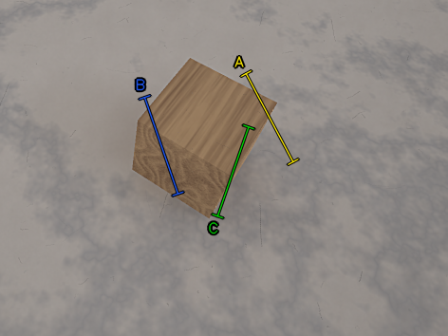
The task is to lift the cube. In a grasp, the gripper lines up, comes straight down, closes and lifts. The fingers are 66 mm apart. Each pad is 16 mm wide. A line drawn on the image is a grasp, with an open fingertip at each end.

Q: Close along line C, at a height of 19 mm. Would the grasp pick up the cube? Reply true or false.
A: true
